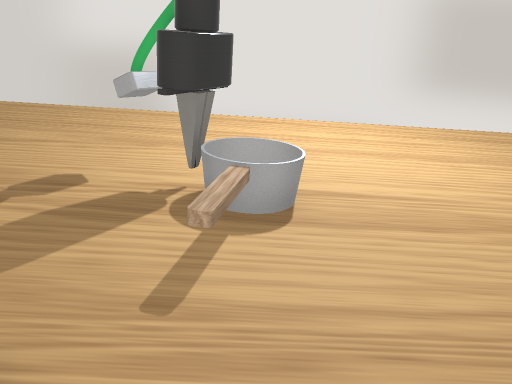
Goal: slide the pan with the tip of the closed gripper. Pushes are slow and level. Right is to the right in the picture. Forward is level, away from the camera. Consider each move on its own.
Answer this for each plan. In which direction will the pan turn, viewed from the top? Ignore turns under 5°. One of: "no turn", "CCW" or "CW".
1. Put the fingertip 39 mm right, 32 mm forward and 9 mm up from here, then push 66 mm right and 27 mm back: CW
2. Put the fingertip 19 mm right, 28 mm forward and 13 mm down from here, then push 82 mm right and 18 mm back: CW
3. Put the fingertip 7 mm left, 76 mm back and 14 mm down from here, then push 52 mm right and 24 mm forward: no turn
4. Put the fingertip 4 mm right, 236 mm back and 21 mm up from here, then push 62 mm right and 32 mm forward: CCW
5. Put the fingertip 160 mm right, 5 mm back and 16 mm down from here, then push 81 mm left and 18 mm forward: CCW
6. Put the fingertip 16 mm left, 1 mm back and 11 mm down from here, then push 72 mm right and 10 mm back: CW
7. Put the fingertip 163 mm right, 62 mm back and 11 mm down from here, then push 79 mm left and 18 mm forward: no turn
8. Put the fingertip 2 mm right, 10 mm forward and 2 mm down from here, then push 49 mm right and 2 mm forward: CW
